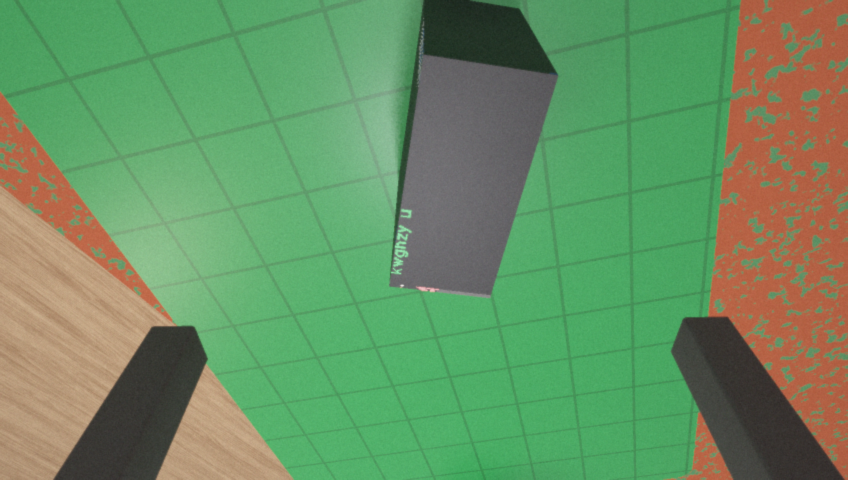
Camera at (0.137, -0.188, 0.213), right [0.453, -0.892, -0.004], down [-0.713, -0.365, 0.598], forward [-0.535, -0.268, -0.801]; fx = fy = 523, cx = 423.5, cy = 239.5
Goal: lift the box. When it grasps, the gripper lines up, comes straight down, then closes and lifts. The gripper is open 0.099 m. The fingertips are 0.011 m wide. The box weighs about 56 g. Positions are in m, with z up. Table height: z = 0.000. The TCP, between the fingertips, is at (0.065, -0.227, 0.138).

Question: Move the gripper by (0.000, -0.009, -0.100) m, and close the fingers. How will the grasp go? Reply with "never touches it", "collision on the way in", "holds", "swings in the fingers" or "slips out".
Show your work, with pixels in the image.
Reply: Open fingertips: (319, 144) and (591, 138)
Their height above the table: 0.038 m
Way in: clear.
The fingers overlap it by 0.036 m from their tips.
Width at the pads: 0.038 m
Once gripped, the pads press on it about 10° from head-on.
Weight: about 56 g
Center of mass: (456, 142), 0.002 m horizontally from the middle of where it's gripped
The pads can hold that.
Answer: holds

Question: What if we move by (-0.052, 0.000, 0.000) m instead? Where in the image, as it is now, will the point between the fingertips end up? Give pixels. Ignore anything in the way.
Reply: (343, 461)

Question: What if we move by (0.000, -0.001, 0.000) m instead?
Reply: (441, 341)

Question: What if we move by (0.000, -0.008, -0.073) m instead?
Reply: (455, 179)

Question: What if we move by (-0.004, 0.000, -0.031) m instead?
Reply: (428, 257)

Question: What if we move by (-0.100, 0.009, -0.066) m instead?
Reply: (300, 362)

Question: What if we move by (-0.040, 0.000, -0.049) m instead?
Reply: (377, 300)

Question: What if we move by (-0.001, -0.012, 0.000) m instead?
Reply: (485, 360)
